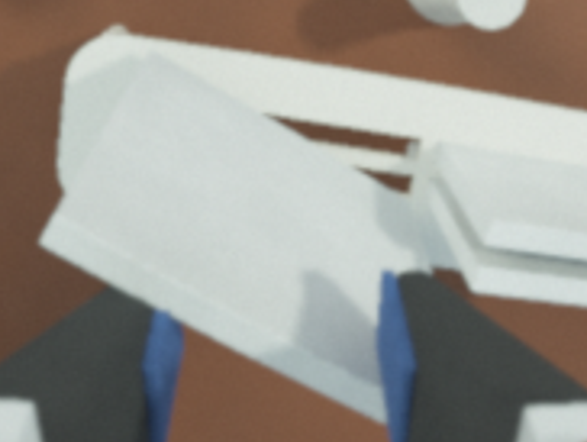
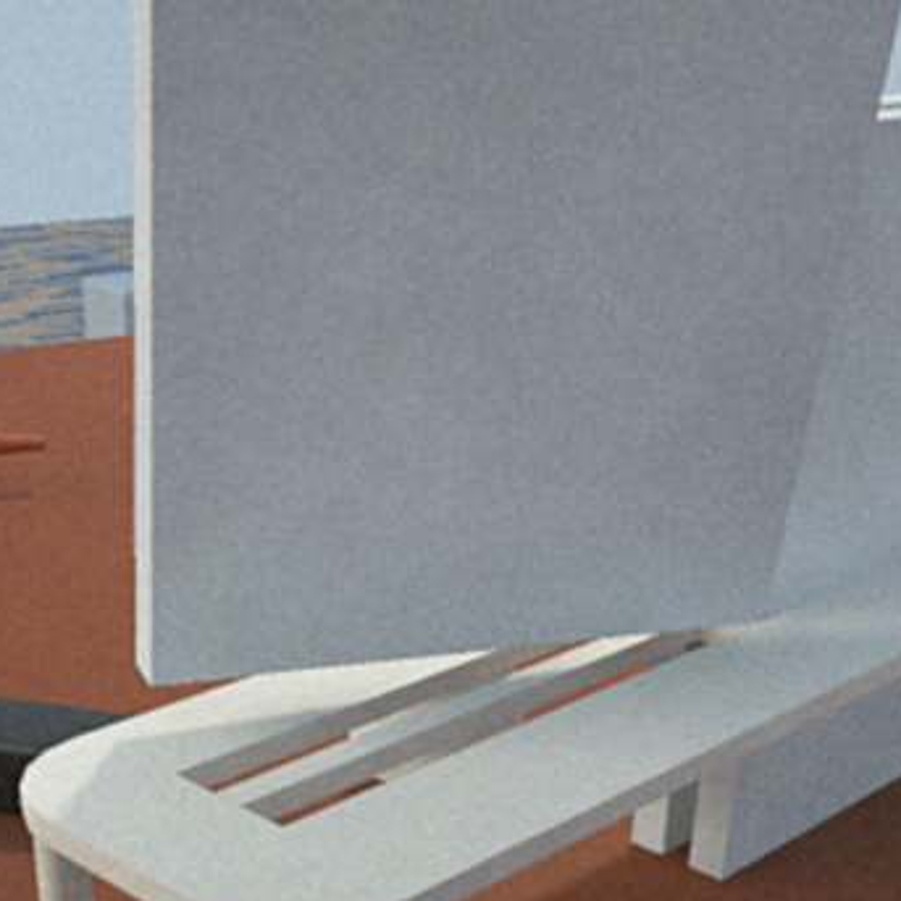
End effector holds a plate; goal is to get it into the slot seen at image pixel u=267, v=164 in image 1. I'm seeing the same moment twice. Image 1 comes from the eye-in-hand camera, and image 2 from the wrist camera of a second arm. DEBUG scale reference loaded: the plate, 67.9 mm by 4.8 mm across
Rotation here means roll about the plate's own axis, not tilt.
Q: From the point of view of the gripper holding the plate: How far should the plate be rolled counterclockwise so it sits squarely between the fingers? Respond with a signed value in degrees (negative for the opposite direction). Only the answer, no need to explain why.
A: 32
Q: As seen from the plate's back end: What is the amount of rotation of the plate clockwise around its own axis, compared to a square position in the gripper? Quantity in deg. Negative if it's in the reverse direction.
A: 32
